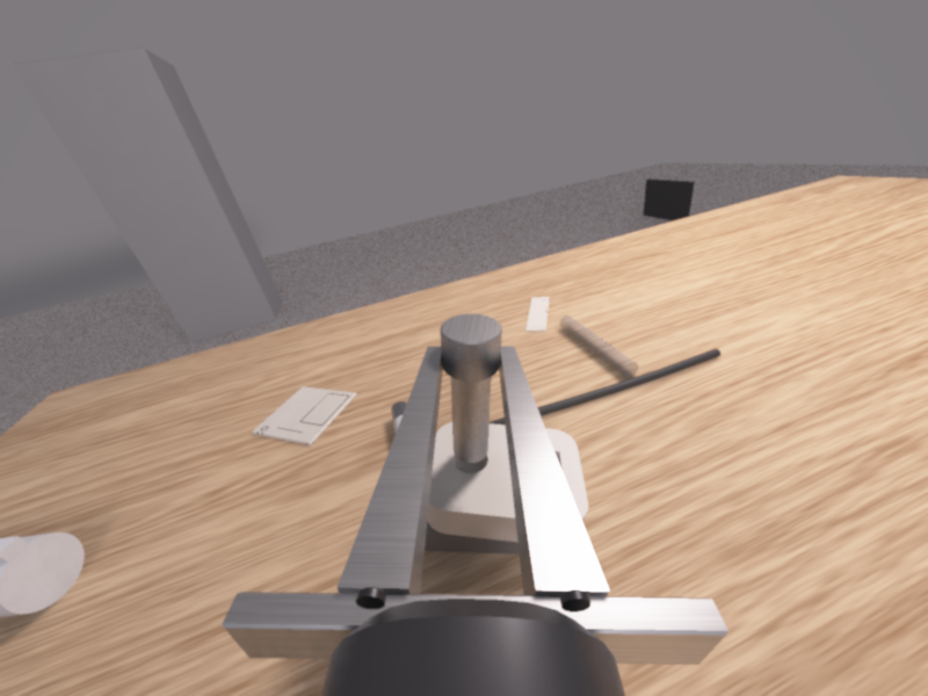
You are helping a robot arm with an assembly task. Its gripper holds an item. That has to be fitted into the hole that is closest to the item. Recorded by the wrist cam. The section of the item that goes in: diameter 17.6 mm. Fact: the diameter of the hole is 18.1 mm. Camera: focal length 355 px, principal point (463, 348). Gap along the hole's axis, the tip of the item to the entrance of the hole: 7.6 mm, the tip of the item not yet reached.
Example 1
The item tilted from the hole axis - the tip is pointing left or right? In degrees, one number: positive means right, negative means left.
0

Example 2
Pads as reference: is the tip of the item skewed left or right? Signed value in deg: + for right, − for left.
0

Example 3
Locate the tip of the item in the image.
(470, 448)

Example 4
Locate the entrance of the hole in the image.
(470, 459)

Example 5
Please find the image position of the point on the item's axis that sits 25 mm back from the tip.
(470, 411)

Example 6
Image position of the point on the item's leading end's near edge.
(470, 463)

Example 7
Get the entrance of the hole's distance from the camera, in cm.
19.2 cm

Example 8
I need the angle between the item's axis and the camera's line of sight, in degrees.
42°

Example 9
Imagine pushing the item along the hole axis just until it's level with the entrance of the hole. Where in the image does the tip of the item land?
(470, 459)
